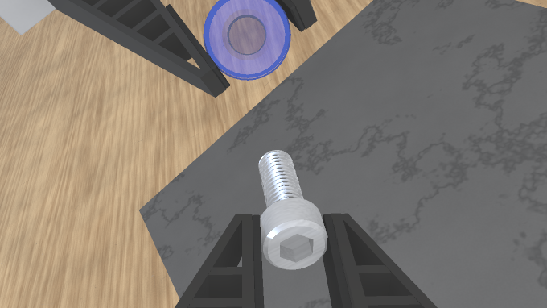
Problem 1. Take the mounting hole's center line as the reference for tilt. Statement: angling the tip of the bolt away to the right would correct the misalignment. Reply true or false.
true
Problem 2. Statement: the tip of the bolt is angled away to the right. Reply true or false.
false
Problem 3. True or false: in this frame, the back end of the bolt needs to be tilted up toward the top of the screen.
True
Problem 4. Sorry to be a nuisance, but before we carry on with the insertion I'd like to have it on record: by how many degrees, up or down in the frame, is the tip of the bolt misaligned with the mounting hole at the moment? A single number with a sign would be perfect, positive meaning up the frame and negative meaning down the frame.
+22°
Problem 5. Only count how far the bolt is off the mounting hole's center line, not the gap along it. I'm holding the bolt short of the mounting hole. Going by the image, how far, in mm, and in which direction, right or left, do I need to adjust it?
6.3 mm, left
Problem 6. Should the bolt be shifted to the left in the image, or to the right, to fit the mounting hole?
It should be shifted to the left.
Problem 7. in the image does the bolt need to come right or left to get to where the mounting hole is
left
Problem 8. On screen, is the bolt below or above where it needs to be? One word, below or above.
below
